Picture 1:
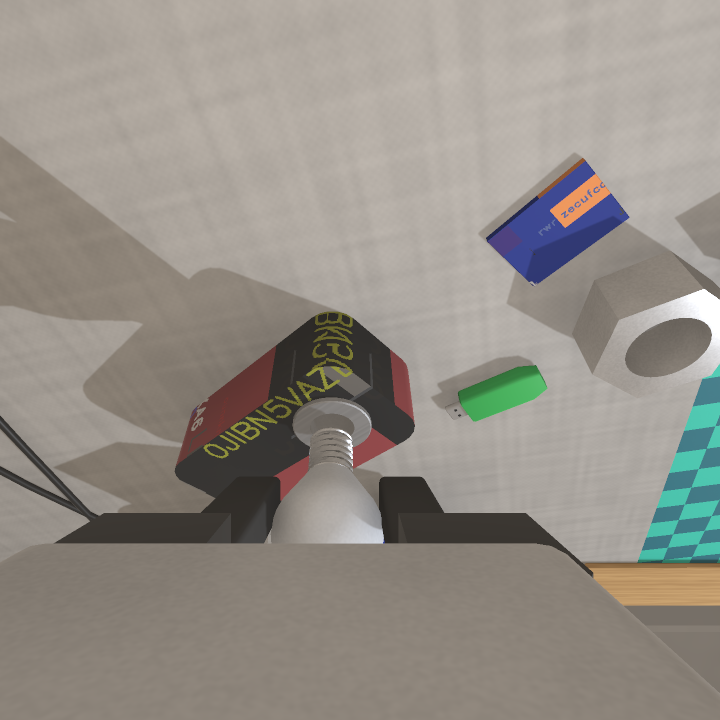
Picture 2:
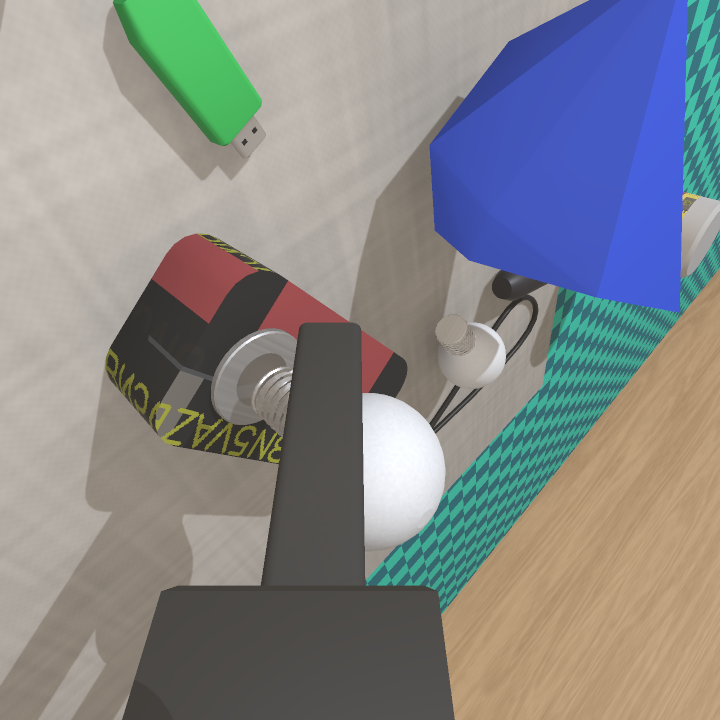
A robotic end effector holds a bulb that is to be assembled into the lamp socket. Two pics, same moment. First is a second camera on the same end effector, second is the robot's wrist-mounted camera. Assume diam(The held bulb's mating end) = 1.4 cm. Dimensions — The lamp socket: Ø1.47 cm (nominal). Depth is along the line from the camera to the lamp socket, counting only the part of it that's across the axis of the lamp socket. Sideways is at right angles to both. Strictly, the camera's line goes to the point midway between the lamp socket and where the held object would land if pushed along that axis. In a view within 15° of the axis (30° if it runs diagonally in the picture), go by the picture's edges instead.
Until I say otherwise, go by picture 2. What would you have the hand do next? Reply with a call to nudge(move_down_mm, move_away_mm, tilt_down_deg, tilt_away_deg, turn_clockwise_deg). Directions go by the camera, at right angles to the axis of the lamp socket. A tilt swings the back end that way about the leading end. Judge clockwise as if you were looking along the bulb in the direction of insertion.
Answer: nudge(-0.1, 0.1, -1, 0, 0)
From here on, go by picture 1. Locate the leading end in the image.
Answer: [331, 440]
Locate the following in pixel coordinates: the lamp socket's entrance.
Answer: [332, 428]
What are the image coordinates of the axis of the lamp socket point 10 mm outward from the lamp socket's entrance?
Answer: [331, 453]
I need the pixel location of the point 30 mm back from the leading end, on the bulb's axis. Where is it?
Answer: [328, 526]
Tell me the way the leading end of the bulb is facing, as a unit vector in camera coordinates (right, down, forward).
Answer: [0.00, -0.68, 0.73]
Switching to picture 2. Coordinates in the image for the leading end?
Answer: [274, 390]
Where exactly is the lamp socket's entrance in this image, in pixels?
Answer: [262, 380]
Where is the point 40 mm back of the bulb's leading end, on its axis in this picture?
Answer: [396, 494]
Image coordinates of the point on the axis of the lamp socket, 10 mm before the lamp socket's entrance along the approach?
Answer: [287, 400]
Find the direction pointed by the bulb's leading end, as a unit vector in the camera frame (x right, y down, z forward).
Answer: [-0.68, -0.47, 0.57]
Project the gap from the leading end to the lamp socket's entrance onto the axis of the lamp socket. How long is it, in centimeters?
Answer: 0.5 cm
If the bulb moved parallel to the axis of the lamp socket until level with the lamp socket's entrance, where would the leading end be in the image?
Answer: [262, 380]
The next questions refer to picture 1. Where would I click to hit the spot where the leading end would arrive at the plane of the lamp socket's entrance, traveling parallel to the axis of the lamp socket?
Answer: [332, 427]
